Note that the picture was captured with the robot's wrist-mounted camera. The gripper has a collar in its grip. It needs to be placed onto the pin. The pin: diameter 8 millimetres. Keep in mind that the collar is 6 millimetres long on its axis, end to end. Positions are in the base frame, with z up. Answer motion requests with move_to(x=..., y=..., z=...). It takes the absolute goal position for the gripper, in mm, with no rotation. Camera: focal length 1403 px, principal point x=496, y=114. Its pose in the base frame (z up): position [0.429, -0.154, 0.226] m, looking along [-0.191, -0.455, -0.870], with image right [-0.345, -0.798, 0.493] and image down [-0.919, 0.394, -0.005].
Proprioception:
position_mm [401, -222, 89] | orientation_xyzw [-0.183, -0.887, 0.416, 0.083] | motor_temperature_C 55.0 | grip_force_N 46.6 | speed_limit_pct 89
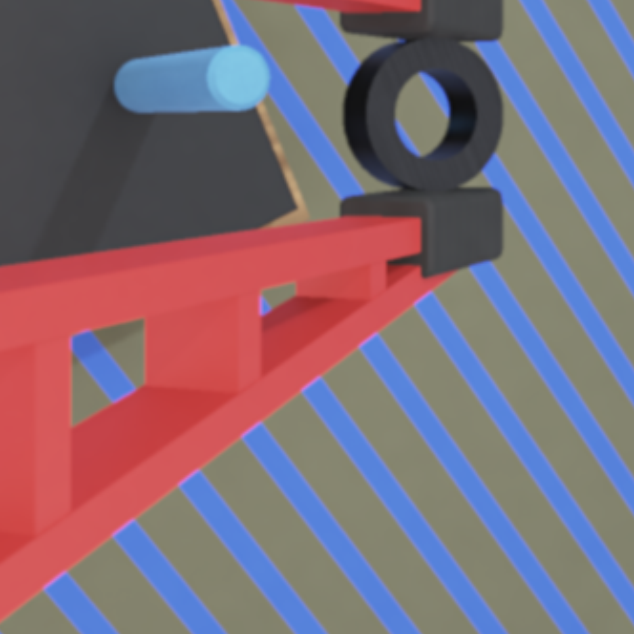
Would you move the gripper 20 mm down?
move_to(x=401, y=-222, z=69)
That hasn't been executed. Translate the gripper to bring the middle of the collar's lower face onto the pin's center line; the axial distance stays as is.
move_to(x=409, y=-216, z=89)
